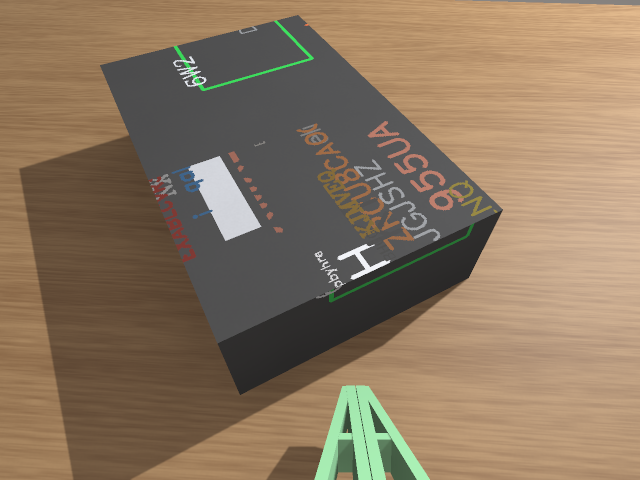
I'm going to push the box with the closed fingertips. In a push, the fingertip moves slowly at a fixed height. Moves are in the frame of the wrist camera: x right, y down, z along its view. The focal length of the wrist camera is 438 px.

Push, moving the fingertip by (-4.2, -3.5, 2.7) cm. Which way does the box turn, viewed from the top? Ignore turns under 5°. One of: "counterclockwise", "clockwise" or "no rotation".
clockwise
